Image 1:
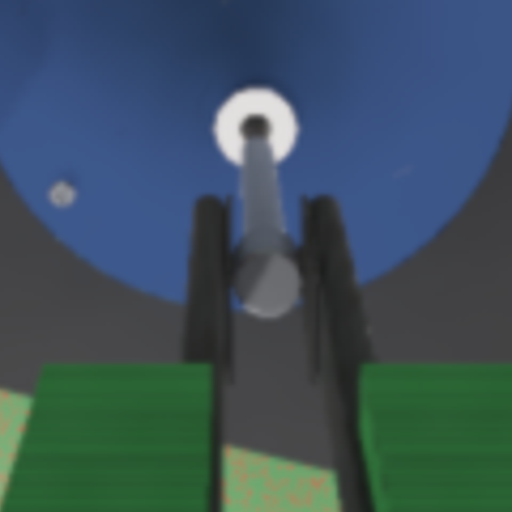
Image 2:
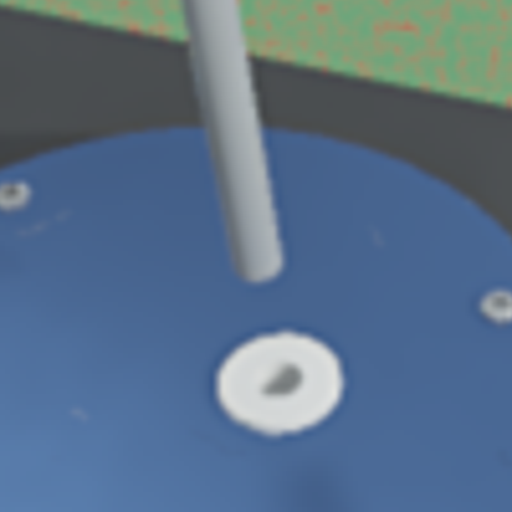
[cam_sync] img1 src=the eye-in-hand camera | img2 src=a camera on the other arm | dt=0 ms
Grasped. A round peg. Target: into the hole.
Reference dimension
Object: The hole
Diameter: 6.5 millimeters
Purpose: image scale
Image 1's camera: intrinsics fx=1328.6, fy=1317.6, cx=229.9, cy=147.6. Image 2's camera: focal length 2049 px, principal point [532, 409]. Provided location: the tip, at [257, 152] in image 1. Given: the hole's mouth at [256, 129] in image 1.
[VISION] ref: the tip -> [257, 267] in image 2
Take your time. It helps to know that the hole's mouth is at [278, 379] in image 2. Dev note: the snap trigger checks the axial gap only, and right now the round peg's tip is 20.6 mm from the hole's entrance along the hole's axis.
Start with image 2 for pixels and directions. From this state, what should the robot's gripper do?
It's lined up and straight, so slide it straight in.
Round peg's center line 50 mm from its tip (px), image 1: [263, 228]
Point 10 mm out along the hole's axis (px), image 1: [257, 139]
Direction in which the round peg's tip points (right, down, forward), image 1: [0.00, -0.22, 0.98]
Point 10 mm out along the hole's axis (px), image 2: [268, 326]
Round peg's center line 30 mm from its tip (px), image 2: [222, 76]
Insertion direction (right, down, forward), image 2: [0.04, 0.66, 0.75]
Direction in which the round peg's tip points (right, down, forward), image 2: [0.03, 0.66, 0.75]
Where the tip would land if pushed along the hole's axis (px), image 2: [279, 380]
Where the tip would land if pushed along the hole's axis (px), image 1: [255, 129]
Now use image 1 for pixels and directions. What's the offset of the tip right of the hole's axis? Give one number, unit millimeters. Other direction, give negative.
0
